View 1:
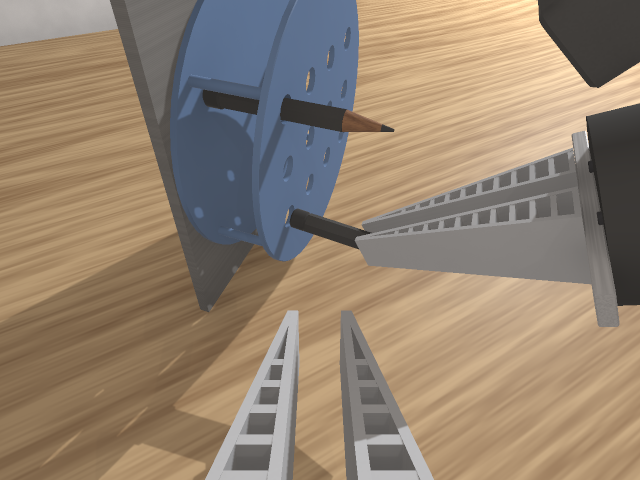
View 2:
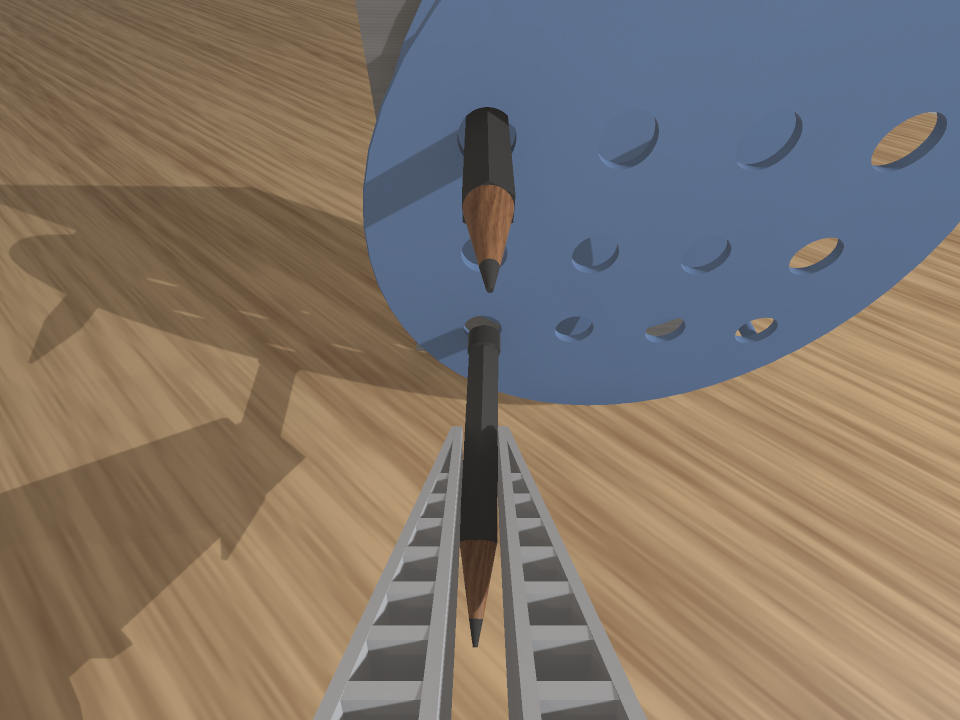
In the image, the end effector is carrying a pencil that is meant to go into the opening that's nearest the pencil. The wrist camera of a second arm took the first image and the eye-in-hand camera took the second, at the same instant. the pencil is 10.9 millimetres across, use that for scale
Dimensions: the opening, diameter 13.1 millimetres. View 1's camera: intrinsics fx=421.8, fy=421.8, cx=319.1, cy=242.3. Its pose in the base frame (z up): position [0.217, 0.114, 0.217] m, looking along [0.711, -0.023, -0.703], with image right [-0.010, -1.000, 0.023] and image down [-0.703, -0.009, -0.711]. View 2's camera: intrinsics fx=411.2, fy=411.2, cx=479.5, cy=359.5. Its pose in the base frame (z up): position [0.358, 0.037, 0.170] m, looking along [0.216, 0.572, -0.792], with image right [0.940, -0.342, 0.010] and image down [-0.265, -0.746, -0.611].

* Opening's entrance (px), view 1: [289, 216]
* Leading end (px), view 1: [292, 217]
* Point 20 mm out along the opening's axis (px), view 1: [324, 225]
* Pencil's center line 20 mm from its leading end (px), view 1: [326, 228]
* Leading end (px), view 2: [484, 333]
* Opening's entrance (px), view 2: [482, 328]
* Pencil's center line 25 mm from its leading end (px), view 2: [482, 397]
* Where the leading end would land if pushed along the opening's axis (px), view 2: [484, 329]
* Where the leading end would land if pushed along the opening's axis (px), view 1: [290, 216]

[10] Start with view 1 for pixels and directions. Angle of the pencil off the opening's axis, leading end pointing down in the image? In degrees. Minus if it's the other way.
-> -4

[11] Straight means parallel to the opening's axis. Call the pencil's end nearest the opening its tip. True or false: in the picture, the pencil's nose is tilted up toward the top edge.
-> True

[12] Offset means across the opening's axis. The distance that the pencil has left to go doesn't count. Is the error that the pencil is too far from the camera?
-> Yes

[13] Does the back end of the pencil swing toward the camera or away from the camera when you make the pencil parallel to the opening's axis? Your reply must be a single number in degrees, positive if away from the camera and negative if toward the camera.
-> -1

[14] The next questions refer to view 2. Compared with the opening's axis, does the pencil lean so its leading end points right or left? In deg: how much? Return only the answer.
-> Right, 2°
